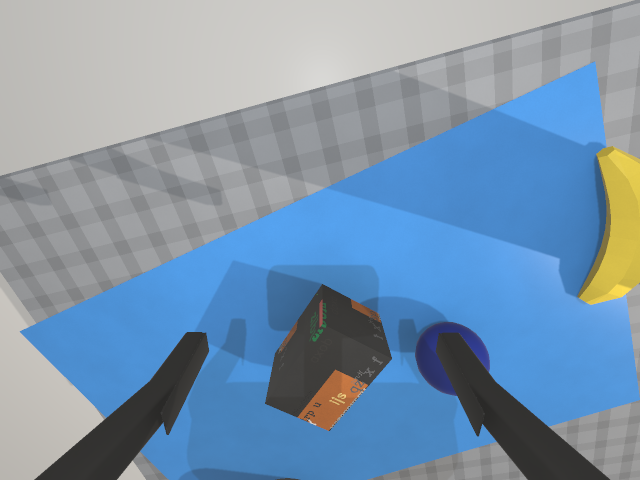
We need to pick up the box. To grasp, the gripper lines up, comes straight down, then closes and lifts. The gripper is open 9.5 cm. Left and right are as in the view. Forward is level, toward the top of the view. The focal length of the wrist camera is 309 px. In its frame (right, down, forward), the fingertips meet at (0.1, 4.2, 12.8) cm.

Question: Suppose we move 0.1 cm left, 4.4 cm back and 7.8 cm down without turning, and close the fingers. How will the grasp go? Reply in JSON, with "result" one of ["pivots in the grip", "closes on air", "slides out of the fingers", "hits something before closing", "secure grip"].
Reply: {"result": "secure grip"}
